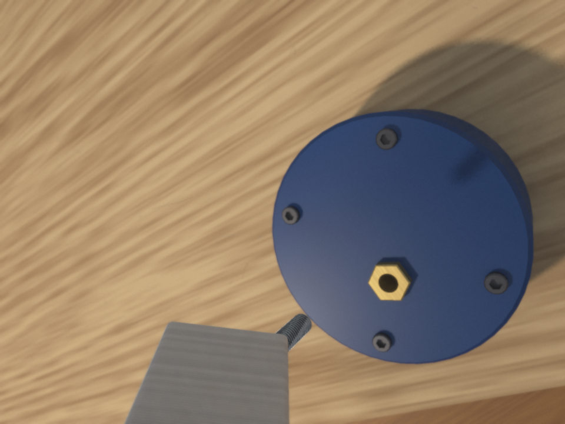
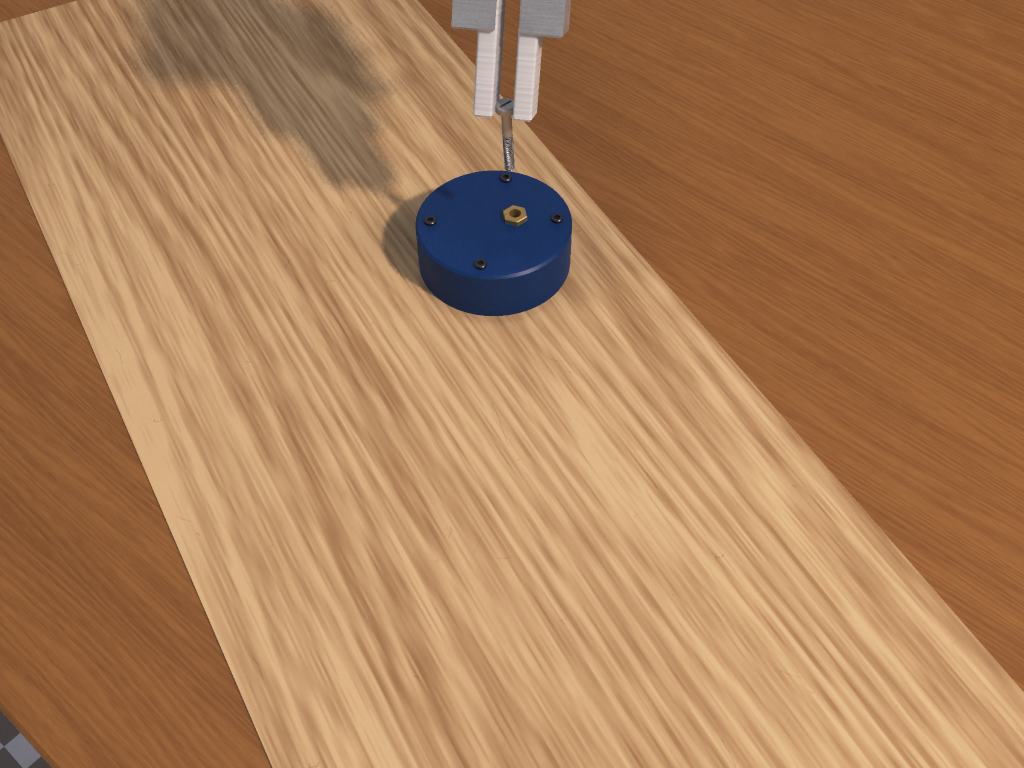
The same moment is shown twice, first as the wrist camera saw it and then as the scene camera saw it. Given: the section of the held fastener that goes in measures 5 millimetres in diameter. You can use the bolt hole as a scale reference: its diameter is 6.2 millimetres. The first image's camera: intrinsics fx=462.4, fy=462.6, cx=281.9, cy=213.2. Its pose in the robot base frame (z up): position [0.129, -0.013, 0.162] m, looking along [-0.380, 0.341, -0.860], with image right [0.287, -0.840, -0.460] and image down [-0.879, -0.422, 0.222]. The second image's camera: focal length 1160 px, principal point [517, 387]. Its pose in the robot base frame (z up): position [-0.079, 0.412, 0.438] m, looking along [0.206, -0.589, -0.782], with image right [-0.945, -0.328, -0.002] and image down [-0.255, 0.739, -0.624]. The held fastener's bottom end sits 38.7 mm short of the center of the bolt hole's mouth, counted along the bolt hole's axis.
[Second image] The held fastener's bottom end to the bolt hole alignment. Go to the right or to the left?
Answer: Right
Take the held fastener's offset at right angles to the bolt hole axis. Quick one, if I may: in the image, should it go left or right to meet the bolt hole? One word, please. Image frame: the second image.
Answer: right
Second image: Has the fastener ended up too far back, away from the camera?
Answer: No
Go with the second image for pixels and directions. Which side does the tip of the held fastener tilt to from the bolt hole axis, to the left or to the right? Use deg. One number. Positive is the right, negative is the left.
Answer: 2.5
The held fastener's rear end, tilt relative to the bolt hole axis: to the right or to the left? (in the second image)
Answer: Left
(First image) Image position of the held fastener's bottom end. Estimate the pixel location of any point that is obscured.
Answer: [302, 322]
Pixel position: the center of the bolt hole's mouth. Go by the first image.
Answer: [388, 283]
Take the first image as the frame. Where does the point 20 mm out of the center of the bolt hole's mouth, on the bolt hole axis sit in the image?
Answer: [368, 309]
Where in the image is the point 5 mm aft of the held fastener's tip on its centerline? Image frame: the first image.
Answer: [293, 331]
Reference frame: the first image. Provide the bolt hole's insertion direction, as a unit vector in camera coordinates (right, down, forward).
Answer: [0.46, -0.22, 0.86]
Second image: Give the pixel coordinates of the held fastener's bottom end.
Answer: [509, 168]
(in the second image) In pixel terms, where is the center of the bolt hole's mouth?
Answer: [515, 213]
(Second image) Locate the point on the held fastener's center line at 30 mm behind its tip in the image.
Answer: [506, 117]
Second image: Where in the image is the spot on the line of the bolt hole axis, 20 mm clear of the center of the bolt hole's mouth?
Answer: [514, 183]
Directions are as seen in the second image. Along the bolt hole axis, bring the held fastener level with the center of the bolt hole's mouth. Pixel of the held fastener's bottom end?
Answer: [510, 227]
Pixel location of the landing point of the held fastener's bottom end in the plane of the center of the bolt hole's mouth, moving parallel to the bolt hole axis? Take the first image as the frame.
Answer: [355, 270]
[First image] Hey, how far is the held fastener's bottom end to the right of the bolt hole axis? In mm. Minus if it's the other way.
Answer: -10.6
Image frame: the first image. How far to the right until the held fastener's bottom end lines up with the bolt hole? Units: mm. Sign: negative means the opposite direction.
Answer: 10.6
